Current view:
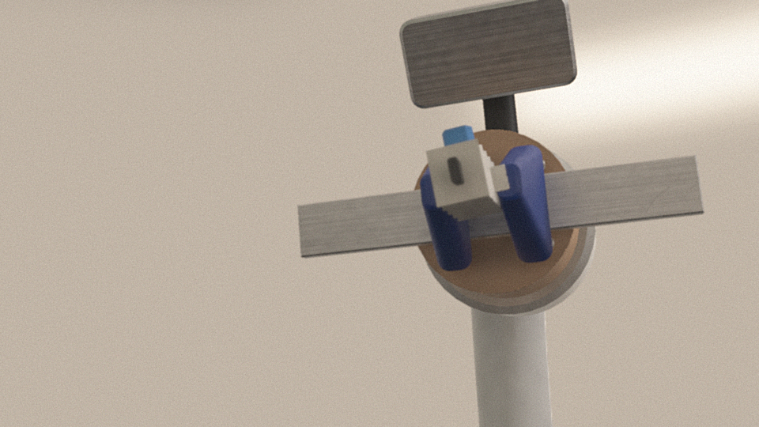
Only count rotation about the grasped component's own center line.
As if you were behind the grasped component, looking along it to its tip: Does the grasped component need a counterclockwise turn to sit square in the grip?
yes
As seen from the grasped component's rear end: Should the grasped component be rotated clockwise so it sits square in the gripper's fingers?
no
